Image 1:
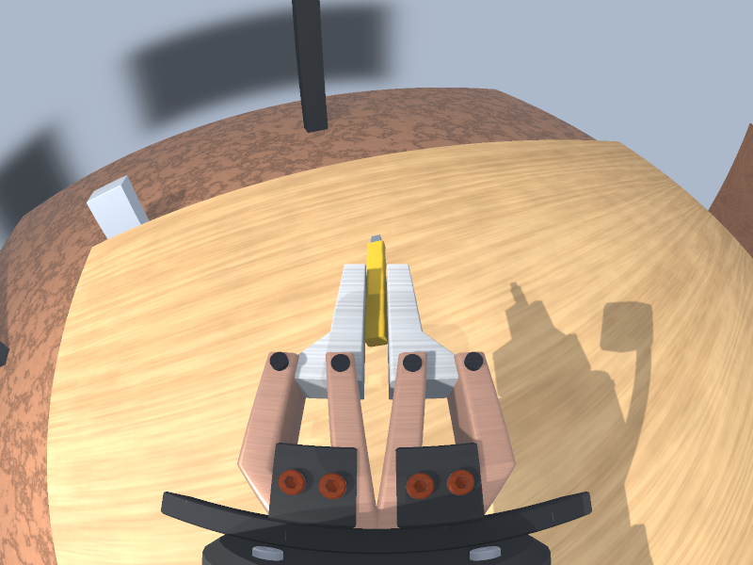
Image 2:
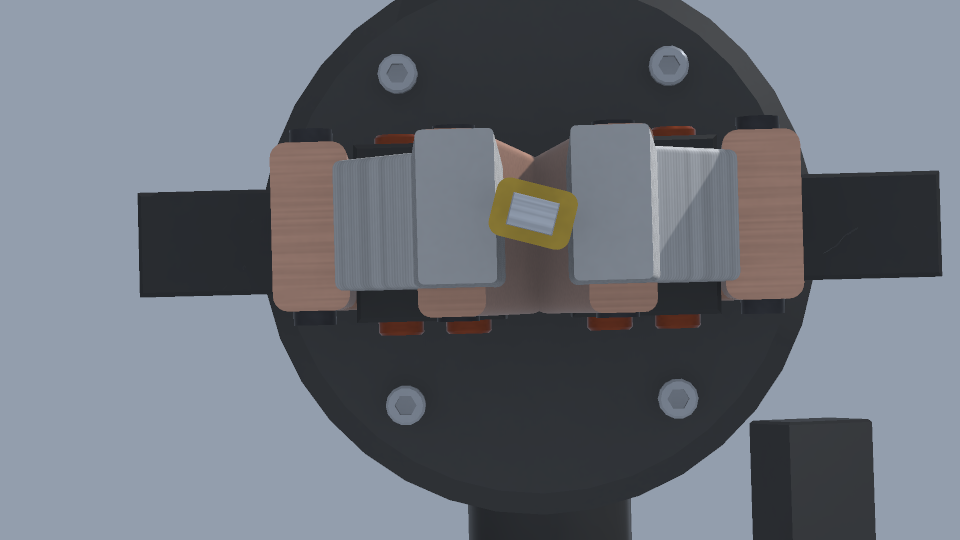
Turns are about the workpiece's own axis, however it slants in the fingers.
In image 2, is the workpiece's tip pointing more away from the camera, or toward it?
Toward
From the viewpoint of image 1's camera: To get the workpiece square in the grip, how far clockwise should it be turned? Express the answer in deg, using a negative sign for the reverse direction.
15.6
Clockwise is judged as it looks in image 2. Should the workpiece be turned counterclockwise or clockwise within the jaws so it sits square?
Counterclockwise
